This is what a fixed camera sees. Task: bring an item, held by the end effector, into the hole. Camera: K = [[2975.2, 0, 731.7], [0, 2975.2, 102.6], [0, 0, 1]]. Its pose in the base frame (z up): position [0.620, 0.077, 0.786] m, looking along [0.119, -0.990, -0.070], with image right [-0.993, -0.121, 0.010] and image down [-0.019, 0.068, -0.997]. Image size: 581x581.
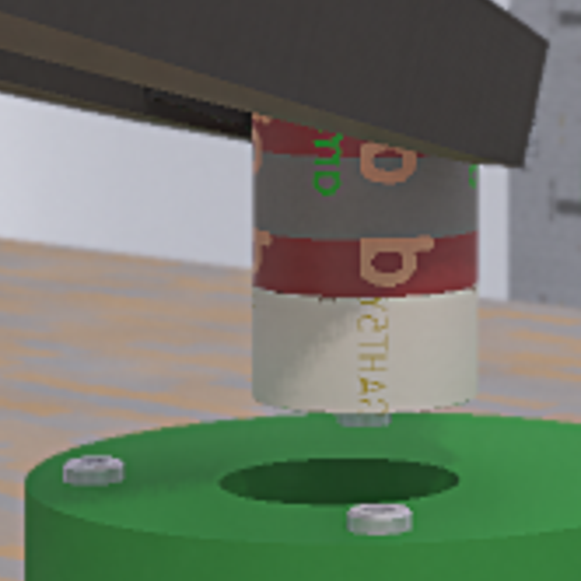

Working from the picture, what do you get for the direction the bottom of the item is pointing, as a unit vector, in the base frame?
[0.01, 0.00, -1.00]

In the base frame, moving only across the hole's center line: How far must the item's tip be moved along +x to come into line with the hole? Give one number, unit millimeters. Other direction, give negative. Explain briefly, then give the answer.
Move right ≈ -2.8 mm, along [-0.97, -0.24, 0.00]
Move farther from the camera ≈ -2.9 mm, along [0.24, -0.97, 0.00]
x: -2.8 × -0.97 + -2.9 × 0.24 = 2.0 mm
So: +2.0

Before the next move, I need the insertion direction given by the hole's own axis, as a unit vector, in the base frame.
[0.00, 0.00, -1.00]

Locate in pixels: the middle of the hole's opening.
[339, 480]

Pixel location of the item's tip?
[364, 396]

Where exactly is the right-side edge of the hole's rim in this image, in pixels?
[459, 478]

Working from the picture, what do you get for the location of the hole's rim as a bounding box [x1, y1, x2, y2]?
[219, 458, 459, 505]

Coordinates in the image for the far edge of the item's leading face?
[364, 377]

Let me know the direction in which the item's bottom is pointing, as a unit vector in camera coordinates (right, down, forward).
[-0.02, 1.00, 0.07]

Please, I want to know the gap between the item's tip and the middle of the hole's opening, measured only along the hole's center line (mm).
9.2 mm

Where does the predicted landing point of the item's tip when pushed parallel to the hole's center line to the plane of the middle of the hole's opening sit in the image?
[364, 475]
